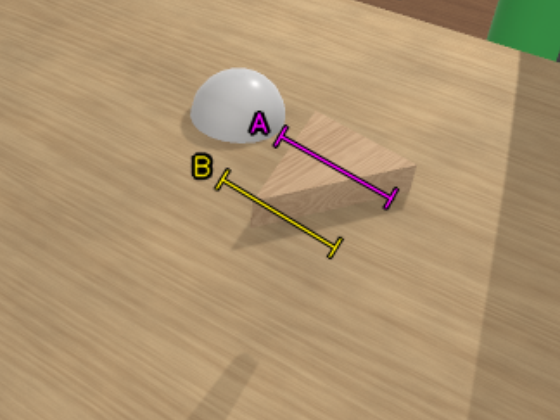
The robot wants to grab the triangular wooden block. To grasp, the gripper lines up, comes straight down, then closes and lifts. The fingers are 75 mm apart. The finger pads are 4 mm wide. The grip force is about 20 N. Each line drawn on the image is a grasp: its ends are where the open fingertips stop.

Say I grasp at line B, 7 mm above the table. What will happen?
It's held firmly, and lifts cleanly.
